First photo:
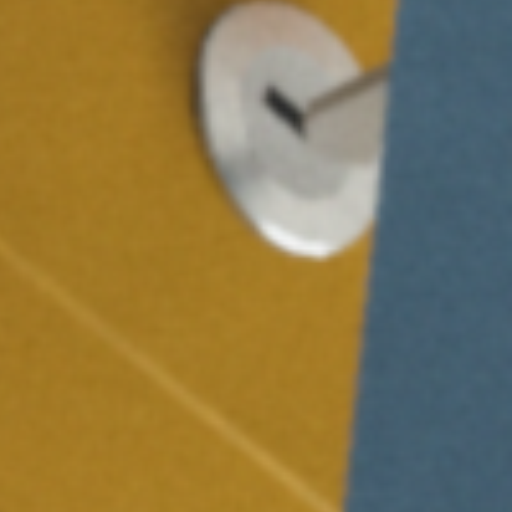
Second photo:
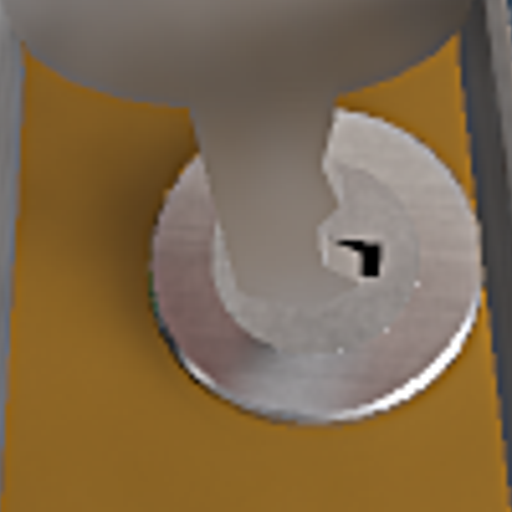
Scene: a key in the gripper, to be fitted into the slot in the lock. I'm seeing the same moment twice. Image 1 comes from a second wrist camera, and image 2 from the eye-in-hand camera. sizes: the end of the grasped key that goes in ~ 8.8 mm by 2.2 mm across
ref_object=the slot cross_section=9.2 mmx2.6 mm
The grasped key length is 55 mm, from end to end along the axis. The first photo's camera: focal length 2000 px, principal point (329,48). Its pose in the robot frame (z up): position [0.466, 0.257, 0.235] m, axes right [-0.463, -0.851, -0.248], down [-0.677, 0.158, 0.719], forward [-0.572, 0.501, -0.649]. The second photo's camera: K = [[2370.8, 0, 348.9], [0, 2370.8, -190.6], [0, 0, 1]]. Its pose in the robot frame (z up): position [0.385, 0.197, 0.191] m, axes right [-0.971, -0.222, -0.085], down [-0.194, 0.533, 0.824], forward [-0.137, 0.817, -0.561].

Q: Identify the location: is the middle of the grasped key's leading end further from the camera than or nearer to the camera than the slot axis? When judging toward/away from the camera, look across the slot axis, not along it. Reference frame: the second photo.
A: Nearer
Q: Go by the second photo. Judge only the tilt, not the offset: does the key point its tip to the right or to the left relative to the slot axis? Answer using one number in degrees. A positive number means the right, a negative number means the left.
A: 3
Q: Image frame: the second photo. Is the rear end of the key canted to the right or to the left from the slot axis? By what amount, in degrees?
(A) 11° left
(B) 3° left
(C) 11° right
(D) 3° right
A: B
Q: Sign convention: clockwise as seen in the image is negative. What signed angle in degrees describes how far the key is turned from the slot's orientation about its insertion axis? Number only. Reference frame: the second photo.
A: 8
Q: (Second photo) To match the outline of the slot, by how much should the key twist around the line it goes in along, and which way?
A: Clockwise, 8°.
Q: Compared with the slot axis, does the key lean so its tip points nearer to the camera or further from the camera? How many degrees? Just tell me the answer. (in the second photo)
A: Nearer, 1°
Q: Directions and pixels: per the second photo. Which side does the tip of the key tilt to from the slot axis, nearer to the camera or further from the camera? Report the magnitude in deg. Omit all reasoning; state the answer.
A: Nearer, 1°
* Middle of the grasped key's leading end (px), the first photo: (319,146)
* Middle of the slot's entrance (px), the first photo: (298,122)
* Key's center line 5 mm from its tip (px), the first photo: (358,127)
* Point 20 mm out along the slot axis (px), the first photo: (467,54)
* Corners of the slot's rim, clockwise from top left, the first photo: (269,81), (335,142), (328,163), (261,102)
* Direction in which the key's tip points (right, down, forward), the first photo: [-0.68, 0.35, 0.64]
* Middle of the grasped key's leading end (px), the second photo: (306,290)
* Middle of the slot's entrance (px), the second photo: (315,255)
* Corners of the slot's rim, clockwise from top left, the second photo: (252,233), (381,243), (379,277), (248,267)
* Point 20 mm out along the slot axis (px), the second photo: (309,127)
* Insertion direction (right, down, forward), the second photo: [0.01, 0.56, 0.83]
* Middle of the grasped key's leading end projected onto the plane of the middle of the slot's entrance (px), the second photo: (307,315)
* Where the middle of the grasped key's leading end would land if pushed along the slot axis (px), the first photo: (285,159)
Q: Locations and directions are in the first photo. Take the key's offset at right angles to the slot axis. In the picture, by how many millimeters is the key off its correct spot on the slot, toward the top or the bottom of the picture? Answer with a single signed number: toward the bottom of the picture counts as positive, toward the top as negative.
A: +2.6 mm
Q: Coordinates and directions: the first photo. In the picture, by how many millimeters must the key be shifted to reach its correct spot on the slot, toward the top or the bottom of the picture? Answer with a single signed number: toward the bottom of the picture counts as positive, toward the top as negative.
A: -2.6 mm
